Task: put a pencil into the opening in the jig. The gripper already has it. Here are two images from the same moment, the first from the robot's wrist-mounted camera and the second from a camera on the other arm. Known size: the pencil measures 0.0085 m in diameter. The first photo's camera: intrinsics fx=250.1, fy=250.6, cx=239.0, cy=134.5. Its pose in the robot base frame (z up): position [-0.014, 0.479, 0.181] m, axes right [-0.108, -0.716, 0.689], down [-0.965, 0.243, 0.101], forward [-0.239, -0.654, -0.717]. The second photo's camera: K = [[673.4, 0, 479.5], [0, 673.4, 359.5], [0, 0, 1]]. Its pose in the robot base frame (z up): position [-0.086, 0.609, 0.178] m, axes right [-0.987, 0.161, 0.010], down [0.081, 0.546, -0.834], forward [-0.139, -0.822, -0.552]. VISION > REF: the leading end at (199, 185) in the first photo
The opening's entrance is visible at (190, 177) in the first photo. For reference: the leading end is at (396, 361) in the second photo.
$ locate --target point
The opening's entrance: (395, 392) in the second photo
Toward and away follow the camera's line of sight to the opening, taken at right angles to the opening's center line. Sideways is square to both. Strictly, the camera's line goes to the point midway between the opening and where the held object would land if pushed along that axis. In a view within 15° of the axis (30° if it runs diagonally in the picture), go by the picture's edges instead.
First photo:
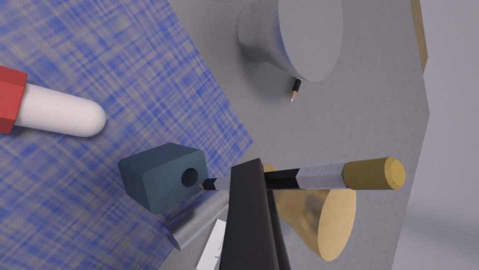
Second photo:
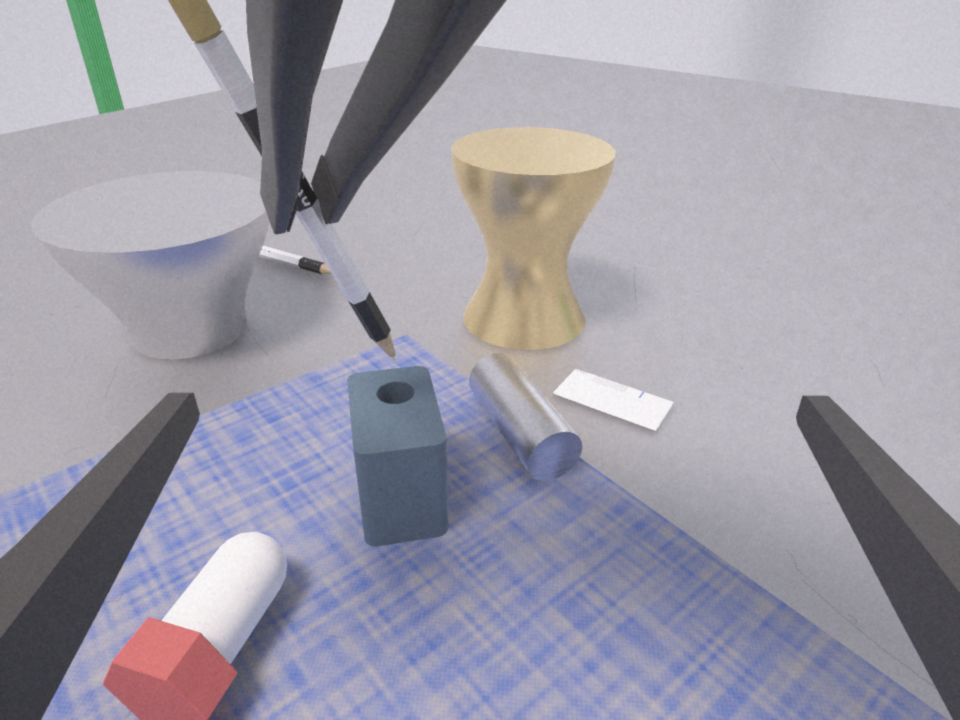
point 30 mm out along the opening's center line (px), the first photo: (213, 187)
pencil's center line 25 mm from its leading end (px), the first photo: (213, 184)
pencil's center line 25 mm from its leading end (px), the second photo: (370, 316)
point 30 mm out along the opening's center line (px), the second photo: (391, 329)
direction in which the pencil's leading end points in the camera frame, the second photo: [0.30, 0.66, 0.69]
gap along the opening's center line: 16.5 mm
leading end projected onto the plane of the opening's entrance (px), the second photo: (399, 395)
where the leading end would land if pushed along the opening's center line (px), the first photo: (187, 180)
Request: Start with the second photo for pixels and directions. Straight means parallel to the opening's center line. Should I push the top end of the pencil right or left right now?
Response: Right
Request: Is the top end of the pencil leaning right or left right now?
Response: Left
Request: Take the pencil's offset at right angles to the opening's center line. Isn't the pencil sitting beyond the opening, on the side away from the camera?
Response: No
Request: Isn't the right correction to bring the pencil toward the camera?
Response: No
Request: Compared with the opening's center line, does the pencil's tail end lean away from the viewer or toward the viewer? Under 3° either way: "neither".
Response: toward
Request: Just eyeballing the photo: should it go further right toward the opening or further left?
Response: It should go further left.
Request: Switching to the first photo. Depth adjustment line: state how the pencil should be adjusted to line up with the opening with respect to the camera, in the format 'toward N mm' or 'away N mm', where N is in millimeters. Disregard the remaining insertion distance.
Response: away 1.3 mm
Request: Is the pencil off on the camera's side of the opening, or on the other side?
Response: the camera's side
